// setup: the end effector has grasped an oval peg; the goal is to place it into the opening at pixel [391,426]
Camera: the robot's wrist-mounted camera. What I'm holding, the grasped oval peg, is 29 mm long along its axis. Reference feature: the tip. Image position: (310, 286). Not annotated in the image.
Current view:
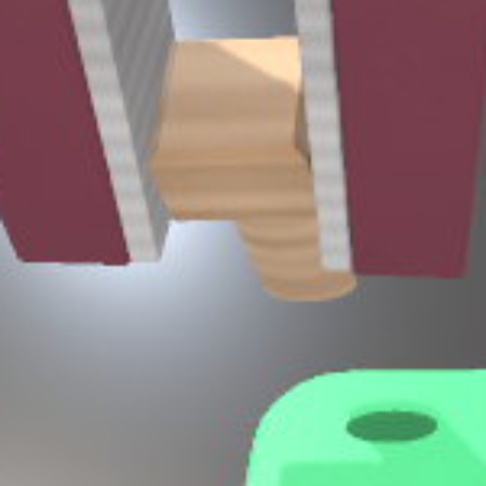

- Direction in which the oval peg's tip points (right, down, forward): [0.05, 0.54, 0.84]
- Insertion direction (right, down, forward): [0.03, 0.68, 0.73]
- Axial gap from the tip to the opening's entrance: 12.6 mm
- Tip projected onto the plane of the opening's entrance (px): (330, 369)
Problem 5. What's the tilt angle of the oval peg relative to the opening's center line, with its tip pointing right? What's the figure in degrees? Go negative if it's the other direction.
4.0
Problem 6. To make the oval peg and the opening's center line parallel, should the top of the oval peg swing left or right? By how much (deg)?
Right, 4.0°
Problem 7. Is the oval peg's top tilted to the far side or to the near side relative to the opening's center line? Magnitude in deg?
Near side, 9.7°
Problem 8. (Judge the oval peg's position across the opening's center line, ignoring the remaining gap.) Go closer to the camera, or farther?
Closer.
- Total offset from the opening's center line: 9.6 mm
